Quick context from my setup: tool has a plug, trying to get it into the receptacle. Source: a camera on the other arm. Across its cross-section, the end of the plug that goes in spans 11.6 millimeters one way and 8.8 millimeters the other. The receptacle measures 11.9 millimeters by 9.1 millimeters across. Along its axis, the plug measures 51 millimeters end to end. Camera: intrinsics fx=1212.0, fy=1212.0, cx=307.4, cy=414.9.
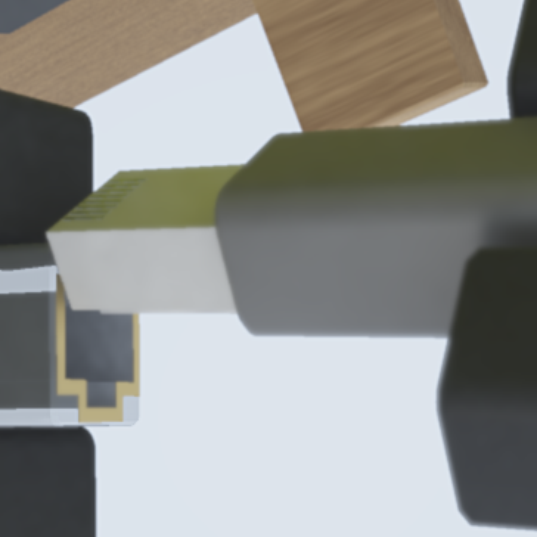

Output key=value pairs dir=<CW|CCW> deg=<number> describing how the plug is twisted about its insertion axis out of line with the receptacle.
dir=CCW deg=34
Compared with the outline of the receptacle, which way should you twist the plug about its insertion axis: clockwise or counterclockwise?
Twist it clockwise.
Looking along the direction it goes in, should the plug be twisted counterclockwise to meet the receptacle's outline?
No.
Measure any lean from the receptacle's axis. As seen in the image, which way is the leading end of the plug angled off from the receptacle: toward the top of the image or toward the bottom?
top
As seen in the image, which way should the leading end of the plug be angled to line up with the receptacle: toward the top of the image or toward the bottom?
bottom
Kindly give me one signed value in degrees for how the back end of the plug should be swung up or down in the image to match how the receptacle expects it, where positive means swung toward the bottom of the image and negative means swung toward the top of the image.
-2°
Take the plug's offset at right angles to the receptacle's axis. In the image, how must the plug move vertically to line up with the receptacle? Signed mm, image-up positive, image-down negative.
-8 mm
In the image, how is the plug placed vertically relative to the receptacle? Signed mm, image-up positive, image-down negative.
+8 mm
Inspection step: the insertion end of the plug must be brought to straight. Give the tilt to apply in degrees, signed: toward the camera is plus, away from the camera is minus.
6°
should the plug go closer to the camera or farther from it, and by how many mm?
farther from the camera, 2 mm
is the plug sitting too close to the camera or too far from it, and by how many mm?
too close to the camera, 2 mm
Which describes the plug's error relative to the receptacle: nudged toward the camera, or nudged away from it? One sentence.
It's nudged toward the camera.
